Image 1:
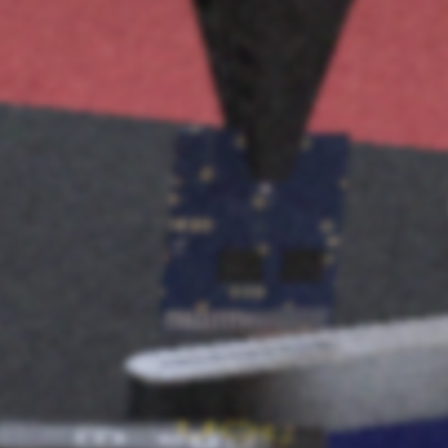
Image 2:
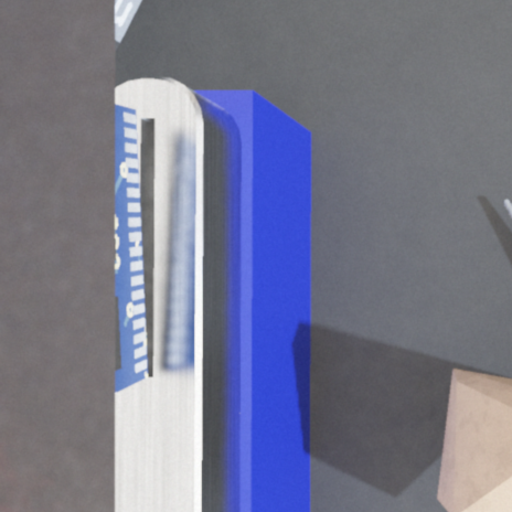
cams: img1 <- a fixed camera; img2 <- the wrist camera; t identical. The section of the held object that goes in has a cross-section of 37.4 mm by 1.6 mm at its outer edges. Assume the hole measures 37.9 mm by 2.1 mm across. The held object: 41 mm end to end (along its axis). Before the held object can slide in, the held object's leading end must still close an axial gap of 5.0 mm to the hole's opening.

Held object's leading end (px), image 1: (245, 329)
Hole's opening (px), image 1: (247, 354)
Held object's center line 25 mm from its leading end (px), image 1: (257, 208)
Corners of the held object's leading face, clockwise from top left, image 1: (158, 329), (328, 327), (331, 329), (161, 331)
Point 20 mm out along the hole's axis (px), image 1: (249, 259)
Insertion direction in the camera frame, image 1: [-0.05, 0.94, 0.34]
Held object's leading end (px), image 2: (136, 245)
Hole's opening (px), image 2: (147, 247)
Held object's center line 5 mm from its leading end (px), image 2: (120, 247)
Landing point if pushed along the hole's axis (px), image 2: (154, 247)
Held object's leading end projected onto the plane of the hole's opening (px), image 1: (245, 352)
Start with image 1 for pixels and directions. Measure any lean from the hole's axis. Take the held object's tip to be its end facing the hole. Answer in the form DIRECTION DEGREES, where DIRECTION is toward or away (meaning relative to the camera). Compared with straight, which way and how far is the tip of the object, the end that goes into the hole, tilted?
toward 5
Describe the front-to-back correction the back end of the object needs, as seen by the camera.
Leaning toward the camera
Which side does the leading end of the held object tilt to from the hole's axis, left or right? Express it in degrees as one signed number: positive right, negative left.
-4
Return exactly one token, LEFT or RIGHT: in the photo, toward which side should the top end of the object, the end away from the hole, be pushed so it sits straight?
LEFT
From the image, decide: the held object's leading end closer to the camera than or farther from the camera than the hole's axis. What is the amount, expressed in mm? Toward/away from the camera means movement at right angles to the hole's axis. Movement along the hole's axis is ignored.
Farther, 1 mm
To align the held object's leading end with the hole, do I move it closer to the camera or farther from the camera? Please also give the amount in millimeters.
Closer, 1 mm
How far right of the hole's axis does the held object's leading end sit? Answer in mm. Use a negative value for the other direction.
0
